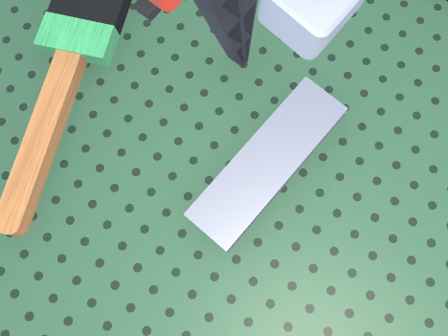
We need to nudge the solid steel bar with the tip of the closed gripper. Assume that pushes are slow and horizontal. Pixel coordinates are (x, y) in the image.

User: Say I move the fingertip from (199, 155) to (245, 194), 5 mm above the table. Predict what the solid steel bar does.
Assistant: It slides, and turns counterclockwise by about 25° (seen from above).
